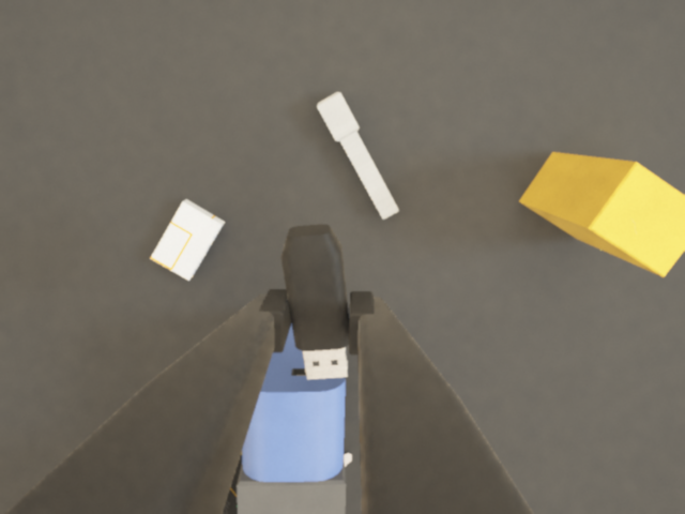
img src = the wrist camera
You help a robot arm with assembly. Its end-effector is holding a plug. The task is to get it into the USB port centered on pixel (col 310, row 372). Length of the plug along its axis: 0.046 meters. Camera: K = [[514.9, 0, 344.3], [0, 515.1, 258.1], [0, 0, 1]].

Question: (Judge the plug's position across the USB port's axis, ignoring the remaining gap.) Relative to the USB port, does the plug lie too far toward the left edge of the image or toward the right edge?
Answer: It lies too far toward the right edge.

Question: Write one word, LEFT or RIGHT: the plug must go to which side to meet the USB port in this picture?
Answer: LEFT

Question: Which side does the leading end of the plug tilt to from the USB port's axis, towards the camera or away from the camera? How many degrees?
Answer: away, 12 degrees

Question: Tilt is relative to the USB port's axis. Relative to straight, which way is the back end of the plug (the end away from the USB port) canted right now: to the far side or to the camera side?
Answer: Camera side

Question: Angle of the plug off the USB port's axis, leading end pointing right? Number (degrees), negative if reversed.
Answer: 7

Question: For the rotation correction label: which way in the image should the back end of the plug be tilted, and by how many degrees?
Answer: Right, 7°

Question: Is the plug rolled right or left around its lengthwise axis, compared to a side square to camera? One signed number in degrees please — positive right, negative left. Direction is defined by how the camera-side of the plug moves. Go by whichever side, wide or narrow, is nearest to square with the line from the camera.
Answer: -7

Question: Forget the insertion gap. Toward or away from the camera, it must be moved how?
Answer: Away from the camera

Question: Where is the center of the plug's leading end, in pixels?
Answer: (327, 373)

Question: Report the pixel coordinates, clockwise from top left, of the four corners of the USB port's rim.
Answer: (292, 368), (328, 368), (328, 375), (292, 375)

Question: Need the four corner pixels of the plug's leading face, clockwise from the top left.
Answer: (307, 370), (347, 367), (347, 377), (306, 380)

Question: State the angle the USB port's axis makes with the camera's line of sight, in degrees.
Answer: 63 degrees

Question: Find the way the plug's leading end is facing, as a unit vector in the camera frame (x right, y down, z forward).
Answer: [0.09, 0.89, 0.45]

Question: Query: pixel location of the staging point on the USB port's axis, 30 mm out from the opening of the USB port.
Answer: (311, 289)

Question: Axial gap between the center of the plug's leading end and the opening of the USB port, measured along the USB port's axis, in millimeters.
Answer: 12 mm

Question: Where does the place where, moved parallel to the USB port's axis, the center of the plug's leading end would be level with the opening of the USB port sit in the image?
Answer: (326, 410)

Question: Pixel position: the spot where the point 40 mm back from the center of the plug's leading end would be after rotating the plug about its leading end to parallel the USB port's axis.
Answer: (329, 241)
